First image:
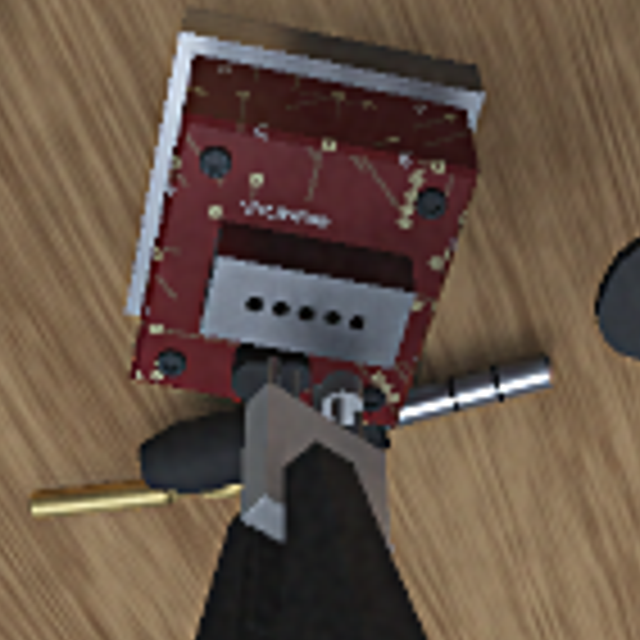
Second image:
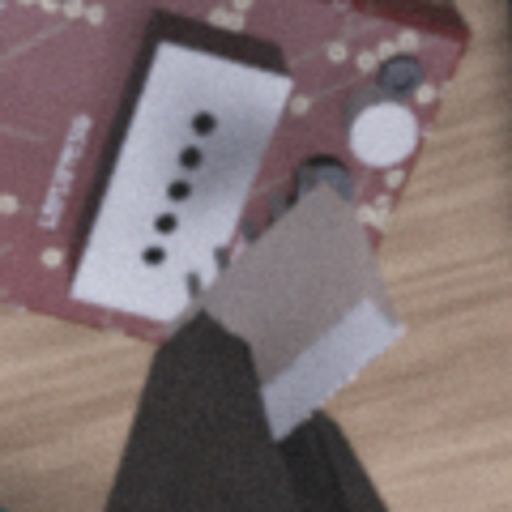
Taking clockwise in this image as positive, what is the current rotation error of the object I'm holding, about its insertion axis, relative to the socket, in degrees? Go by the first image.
+26°

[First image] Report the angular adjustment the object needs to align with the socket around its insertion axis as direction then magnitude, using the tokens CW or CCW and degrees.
CCW 26

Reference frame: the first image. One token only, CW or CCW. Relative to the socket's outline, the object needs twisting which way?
CCW

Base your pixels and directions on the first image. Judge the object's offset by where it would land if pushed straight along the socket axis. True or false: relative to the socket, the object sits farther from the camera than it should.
True

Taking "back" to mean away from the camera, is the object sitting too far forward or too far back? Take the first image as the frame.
too far back

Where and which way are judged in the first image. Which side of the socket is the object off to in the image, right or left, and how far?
Right, 1.2 mm

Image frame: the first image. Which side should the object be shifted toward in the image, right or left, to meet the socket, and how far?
Left, 1.2 mm
